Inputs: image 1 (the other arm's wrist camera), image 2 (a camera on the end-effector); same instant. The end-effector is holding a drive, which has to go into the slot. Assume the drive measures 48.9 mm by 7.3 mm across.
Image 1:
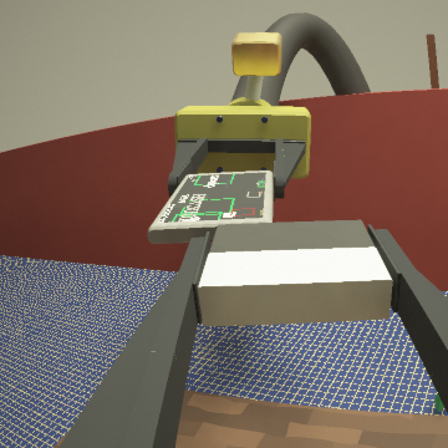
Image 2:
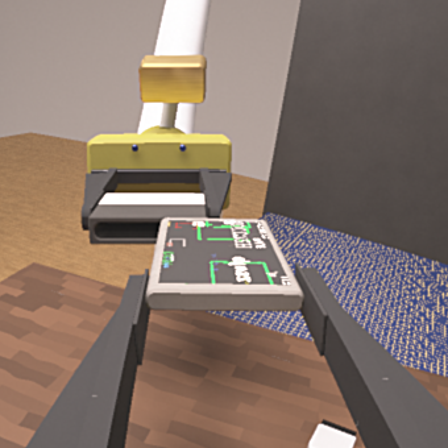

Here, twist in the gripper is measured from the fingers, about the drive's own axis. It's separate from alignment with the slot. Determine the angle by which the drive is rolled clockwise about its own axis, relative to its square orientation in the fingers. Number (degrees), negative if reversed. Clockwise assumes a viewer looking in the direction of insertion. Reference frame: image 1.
+4
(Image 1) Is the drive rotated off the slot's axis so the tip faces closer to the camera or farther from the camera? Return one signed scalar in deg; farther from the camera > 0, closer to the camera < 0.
0
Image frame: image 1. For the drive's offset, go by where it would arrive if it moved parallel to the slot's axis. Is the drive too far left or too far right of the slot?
left
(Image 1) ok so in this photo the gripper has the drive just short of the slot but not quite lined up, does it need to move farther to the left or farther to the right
farther to the right
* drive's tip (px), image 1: (208, 233)
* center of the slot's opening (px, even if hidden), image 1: (290, 237)
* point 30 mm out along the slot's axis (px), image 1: (288, 212)
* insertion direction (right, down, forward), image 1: [0.06, 0.40, -0.91]
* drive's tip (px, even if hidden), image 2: (214, 225)
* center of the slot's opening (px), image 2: (146, 230)
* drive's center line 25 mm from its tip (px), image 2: (216, 242)
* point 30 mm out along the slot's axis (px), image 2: (140, 252)
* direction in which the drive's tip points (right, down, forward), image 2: [-0.08, -0.41, 0.91]
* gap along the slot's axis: 0.2 mm
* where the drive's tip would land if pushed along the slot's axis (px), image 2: (214, 225)
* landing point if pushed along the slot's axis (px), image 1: (208, 234)
